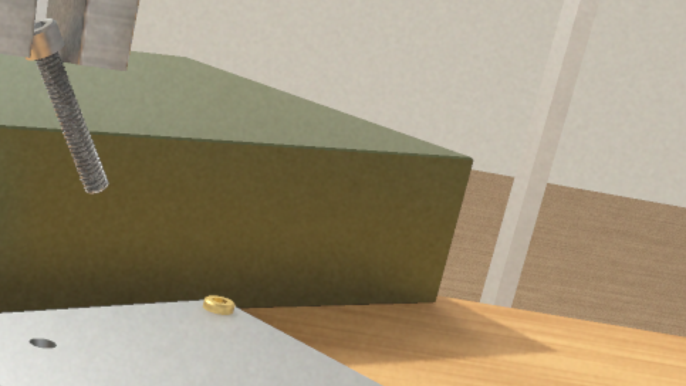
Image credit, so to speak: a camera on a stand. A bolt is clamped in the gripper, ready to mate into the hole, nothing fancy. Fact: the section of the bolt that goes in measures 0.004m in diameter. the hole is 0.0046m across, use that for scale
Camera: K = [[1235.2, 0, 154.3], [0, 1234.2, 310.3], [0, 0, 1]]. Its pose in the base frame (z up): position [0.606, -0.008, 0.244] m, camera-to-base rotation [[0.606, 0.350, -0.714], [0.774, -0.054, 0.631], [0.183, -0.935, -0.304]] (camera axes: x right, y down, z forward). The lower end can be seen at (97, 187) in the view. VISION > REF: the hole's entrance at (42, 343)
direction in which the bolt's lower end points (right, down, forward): [0.31, 0.82, 0.49]
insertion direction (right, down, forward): [-0.18, 0.94, 0.30]
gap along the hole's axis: 2.81 cm
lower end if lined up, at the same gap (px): (70, 179)
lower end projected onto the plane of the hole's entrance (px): (68, 352)
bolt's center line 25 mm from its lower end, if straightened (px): (125, 28)

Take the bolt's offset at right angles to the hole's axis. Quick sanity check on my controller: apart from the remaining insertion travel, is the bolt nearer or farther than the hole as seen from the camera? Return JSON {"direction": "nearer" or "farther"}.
{"direction": "nearer"}

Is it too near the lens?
Yes

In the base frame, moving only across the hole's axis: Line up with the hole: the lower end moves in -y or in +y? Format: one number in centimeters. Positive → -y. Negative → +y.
0.20

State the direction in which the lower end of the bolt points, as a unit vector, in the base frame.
[0.13, 0.50, -0.86]

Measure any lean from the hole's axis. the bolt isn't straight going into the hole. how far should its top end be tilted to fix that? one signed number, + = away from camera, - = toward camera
+13°

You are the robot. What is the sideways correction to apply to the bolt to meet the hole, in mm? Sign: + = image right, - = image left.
-4.4 mm

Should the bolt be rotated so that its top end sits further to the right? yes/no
yes

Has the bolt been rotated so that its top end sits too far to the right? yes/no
no

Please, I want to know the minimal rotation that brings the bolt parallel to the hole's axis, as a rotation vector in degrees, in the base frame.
[-30, 8, 0]
